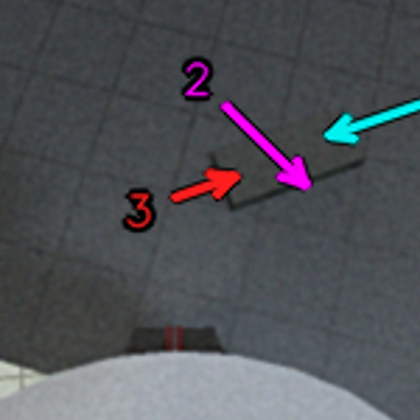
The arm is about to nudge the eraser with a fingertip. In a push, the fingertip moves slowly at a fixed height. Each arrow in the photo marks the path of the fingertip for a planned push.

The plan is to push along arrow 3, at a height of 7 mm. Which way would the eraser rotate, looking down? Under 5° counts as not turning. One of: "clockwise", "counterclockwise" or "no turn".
no turn
